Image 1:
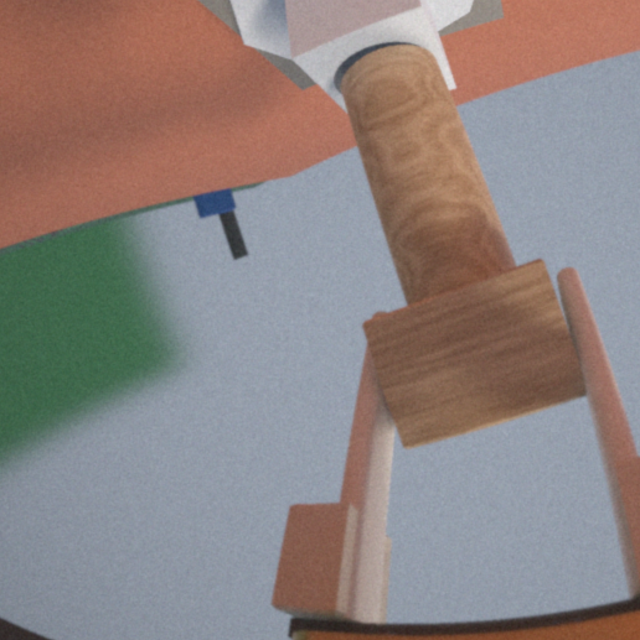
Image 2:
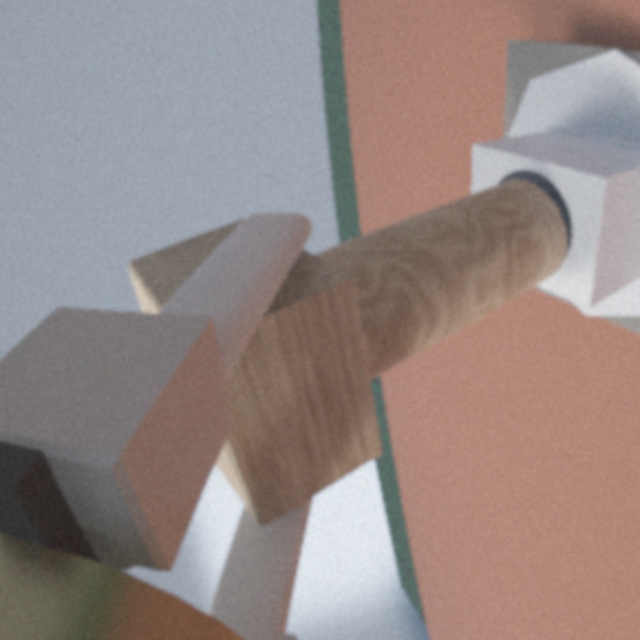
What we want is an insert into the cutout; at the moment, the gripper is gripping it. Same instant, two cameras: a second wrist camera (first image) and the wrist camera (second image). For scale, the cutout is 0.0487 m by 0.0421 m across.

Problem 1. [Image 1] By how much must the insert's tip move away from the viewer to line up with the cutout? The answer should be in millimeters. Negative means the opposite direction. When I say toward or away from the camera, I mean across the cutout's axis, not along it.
1.6
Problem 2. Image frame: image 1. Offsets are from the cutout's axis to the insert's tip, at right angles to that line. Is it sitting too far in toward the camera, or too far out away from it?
Too far in toward the camera
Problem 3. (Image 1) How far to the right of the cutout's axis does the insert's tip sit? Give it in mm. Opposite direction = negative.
1.9
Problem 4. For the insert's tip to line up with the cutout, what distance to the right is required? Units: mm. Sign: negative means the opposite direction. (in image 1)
-1.9
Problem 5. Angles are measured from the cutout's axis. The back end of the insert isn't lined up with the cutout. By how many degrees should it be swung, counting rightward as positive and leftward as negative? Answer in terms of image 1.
-4°
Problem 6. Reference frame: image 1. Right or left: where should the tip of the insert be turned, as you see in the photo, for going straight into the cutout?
right
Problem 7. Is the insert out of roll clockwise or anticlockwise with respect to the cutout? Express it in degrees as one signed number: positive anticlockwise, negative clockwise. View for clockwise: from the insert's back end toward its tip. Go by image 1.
0
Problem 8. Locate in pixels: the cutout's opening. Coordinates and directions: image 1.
(383, 73)
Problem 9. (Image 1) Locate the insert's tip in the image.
(388, 75)
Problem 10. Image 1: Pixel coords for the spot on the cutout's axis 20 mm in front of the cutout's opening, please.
(393, 112)
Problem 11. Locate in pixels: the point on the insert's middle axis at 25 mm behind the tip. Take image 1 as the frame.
(405, 124)
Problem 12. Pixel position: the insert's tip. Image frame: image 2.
(526, 230)
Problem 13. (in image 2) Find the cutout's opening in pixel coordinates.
(528, 222)
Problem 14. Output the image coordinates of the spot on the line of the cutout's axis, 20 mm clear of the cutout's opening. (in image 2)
(494, 234)
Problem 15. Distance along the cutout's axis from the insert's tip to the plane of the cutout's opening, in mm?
2.8 mm
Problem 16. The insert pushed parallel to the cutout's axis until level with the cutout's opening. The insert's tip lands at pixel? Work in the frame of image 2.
(530, 228)
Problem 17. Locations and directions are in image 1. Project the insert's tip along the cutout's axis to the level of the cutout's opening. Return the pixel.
(387, 70)
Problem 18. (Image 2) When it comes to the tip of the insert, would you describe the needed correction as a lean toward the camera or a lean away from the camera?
Away
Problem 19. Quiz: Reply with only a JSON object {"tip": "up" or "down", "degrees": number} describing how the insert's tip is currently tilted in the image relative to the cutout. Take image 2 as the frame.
{"tip": "up", "degrees": 3}
